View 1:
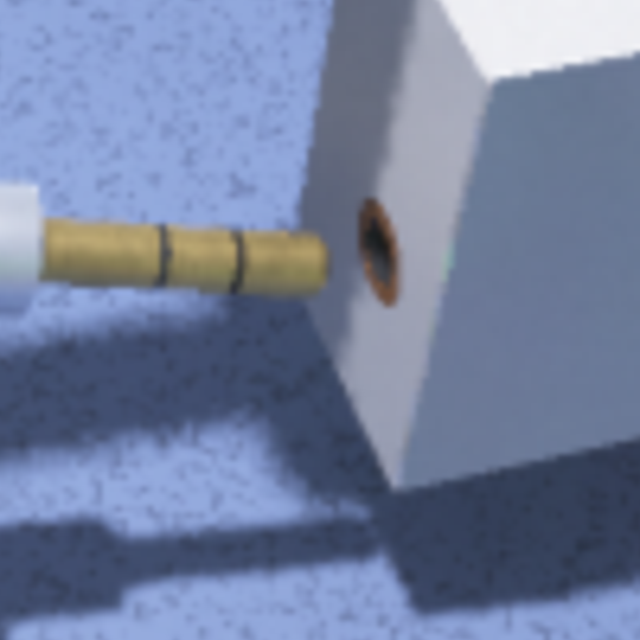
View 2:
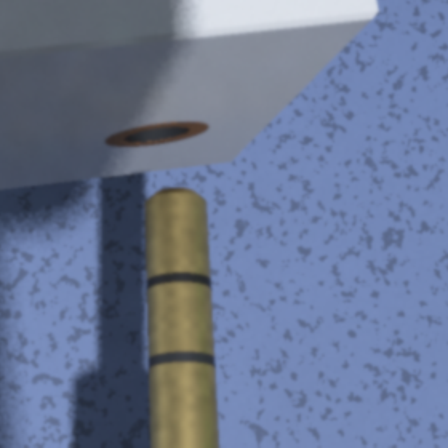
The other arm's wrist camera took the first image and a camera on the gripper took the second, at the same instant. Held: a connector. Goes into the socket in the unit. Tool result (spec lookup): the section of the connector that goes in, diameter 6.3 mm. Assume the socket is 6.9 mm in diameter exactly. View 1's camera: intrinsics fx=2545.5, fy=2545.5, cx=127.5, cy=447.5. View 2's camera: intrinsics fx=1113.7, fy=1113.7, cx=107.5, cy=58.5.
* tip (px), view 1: (321, 266)
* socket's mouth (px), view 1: (379, 252)
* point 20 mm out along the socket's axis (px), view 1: (187, 290)
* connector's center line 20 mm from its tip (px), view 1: (125, 255)
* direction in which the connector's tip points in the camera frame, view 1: [0.95, 0.03, 0.30]
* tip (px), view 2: (175, 194)
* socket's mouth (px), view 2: (156, 134)
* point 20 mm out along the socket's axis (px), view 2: (186, 330)
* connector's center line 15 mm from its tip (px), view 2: (180, 342)
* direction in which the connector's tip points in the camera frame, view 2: [-0.01, -0.89, 0.46]
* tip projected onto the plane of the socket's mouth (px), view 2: (165, 132)
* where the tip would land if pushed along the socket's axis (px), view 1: (383, 254)
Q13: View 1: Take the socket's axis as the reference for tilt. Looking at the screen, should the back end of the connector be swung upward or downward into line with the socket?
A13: downward
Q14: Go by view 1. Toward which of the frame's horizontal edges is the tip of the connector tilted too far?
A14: Toward the bottom edge
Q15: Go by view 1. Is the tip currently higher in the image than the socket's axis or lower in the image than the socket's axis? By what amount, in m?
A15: 0.0003 m lower
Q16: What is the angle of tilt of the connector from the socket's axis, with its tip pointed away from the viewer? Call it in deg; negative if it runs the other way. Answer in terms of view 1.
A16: +3
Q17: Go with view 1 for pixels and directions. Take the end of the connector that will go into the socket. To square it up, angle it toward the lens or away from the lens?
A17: Toward the lens
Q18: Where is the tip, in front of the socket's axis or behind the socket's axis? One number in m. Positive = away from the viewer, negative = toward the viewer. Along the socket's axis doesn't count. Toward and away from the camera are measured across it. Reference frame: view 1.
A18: -0.0010
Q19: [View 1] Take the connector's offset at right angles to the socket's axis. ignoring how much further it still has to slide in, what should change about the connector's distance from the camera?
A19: make it farther
